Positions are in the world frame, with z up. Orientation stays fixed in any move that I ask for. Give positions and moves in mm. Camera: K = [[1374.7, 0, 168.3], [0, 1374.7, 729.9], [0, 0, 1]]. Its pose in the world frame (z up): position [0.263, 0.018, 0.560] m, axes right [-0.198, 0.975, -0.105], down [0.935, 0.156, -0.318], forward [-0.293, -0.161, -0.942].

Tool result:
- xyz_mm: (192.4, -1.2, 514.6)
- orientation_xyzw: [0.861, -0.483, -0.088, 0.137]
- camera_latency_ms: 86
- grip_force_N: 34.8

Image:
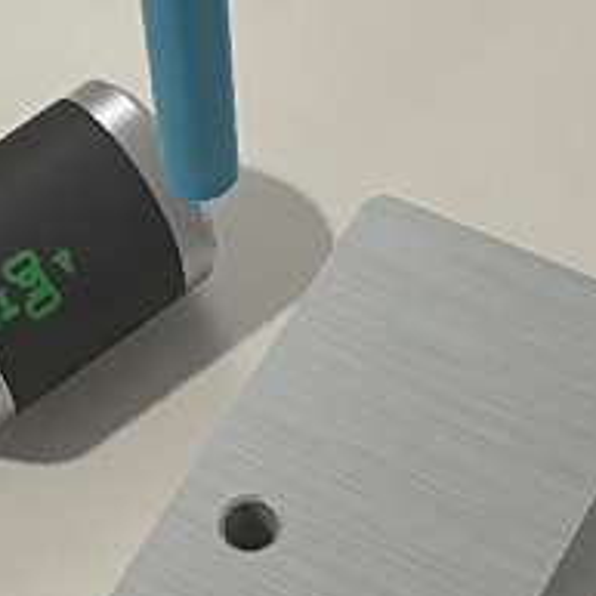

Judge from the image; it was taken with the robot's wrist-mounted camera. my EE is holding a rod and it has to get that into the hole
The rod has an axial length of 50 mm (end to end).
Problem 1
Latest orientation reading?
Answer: [0.861, -0.483, -0.088, 0.137]
